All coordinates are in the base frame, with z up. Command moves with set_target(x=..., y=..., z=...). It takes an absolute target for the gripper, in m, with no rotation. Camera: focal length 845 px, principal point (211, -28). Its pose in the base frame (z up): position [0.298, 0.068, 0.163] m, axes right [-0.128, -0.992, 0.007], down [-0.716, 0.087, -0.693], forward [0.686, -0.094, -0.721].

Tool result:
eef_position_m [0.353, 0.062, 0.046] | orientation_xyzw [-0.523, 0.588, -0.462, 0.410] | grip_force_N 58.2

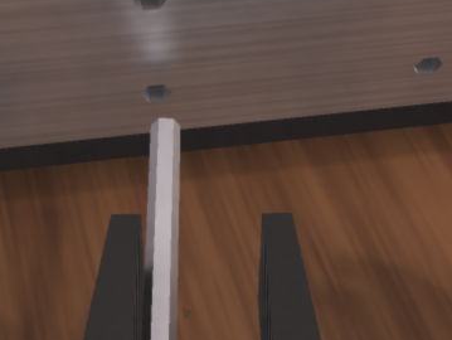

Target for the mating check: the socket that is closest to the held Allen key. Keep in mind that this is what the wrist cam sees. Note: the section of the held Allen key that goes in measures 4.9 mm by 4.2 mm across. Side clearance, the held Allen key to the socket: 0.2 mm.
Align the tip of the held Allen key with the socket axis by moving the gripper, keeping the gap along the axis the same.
set_target(x=0.353, y=0.063, z=0.046)
